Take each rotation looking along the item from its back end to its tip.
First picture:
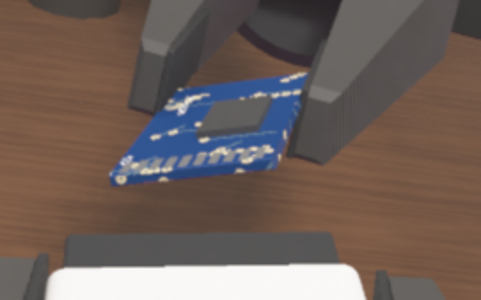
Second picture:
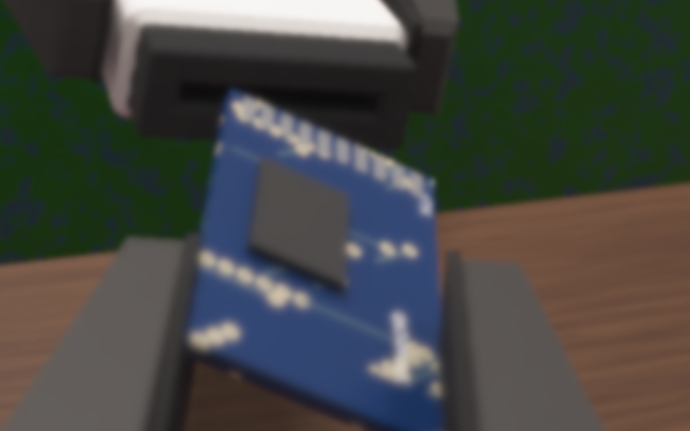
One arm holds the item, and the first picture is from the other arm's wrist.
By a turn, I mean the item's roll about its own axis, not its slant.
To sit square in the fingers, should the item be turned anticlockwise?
yes

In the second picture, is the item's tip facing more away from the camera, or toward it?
away
